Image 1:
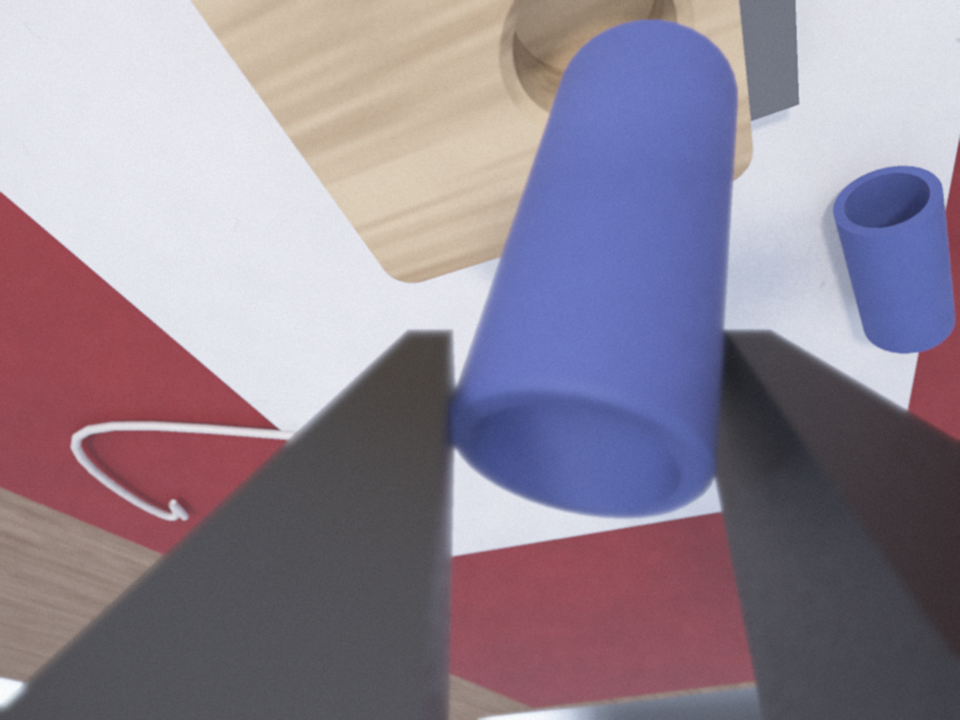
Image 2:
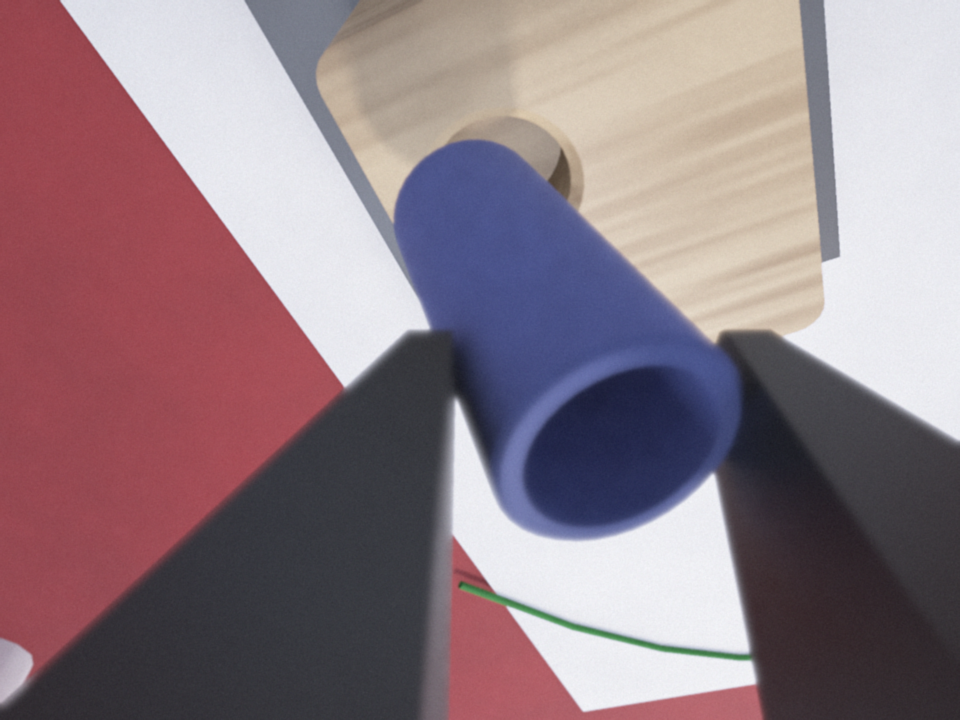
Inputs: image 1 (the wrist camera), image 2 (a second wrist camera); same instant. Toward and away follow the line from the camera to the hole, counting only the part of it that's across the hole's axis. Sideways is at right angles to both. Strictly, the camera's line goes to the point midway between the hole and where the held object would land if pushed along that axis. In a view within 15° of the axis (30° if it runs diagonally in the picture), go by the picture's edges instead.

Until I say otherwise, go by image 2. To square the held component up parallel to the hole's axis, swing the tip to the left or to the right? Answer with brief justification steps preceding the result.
Tip at (469, 217)
50 mm back along its center line: (606, 426)
If it were straight, that would be at (463, 473)
The difference has a component of 143.1 px to the right
At about 10.99 px/mm, that's 143.1 / 10.99 = 13.0 mm
Its tail end leans asin(13.0 / 50) = 15° that way, so its tip points to the left
So: Right
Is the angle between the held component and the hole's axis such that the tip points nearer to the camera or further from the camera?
Further
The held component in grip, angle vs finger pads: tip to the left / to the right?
Left
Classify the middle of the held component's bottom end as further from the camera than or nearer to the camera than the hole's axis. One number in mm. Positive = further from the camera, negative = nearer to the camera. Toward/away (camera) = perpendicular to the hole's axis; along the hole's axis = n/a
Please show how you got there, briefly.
Image 2: tip at (469, 217), hole at (501, 191)
Image 1: tip at (643, 108), hole at (595, 52)
Let g be the gap along the axis, d the offset away from image 2's camera, and s the offset to the right in image 2
s ≈ -5.2 mm
In image 2 it looks 3.5 mm out along the axis: 0.42 g + 0.9 d + 0.05 s = 3.5
In image 1 it looks 8.7 mm out along the axis: 0.44 g - 0.84 d - 0.31 s = 8.7
Solving: g = 12.7 mm, d = -1.8 mm
So: -1.8
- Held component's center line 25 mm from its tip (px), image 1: (617, 237)
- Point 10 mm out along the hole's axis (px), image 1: (604, 86)
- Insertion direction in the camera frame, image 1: [0.00, -0.77, 0.64]
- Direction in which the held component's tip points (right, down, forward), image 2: [-0.26, -0.55, 0.79]
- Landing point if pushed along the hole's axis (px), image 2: (470, 182)
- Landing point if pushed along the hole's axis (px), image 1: (629, 63)
